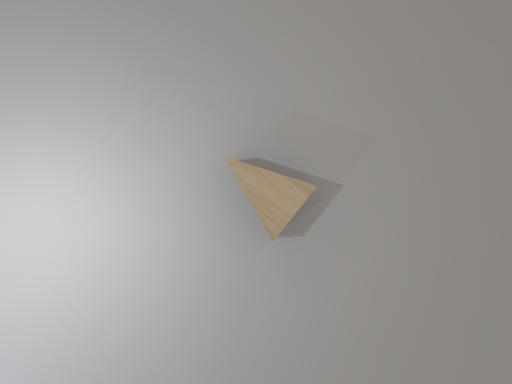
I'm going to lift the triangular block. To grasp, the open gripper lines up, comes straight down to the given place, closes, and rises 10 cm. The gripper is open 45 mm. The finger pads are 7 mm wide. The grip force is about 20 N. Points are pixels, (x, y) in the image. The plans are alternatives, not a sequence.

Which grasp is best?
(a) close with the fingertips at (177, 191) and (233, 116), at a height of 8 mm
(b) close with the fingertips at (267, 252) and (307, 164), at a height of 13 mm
(b)

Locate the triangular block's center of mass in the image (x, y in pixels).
(270, 195)

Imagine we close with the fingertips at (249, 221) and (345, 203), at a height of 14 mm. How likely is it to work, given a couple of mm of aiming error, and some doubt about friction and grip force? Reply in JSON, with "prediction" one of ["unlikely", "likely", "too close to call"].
{"prediction": "too close to call"}
